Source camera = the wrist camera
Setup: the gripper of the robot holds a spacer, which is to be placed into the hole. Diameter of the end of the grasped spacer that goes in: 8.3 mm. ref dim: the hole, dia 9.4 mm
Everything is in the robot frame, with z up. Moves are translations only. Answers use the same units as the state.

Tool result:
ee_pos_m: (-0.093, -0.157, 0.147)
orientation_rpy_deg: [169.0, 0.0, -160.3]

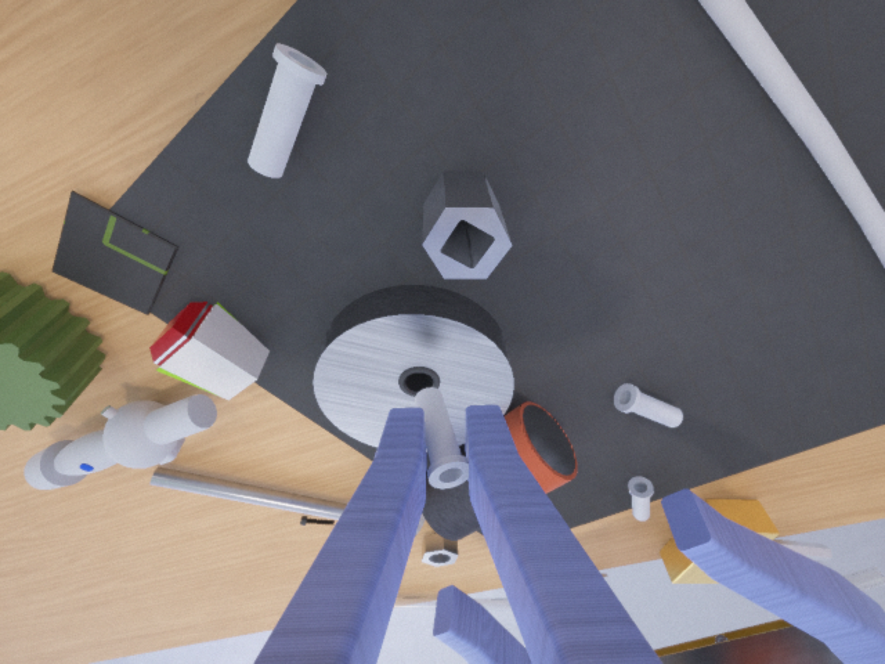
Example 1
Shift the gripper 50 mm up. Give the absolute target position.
(-0.093, -0.157, 0.197)
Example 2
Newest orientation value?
[169.0, 0.0, -160.3]
